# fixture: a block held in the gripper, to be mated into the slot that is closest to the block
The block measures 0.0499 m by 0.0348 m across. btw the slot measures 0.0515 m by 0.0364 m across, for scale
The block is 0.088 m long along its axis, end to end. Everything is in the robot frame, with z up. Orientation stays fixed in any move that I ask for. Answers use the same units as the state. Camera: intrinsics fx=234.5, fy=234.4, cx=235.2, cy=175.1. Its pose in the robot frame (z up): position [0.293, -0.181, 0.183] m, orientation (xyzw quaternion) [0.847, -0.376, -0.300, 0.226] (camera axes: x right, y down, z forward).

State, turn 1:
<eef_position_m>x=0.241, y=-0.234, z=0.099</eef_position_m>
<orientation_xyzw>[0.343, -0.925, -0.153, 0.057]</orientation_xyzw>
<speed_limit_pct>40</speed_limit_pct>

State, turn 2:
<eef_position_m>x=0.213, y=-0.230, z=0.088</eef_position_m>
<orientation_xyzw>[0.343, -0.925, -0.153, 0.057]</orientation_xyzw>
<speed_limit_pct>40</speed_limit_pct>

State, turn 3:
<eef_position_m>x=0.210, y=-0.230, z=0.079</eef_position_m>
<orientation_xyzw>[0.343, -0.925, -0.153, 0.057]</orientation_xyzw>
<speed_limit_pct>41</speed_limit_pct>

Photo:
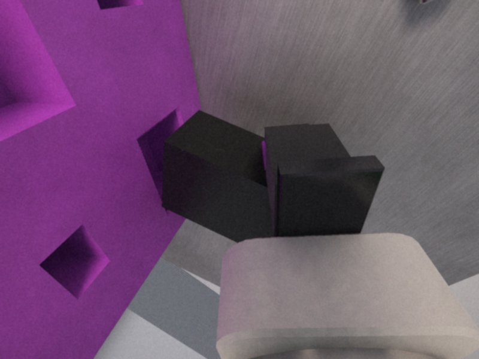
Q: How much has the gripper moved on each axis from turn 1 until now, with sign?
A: x=-0.031, y=0.004, z=-0.020
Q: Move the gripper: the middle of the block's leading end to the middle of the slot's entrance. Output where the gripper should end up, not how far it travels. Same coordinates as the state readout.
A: x=0.200, y=-0.227, z=0.074
